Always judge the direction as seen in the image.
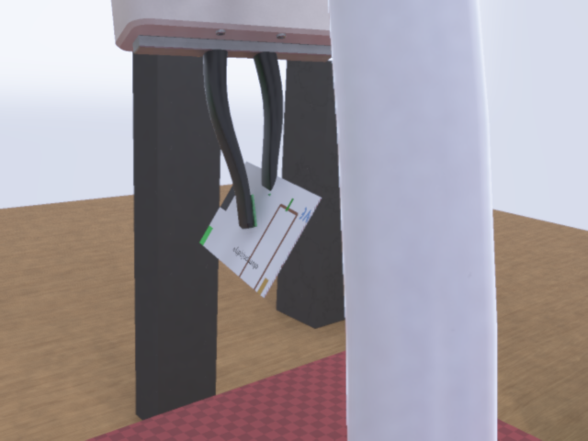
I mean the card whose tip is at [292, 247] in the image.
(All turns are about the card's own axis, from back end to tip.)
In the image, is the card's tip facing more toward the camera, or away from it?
Toward
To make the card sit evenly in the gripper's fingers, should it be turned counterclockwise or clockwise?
Counterclockwise
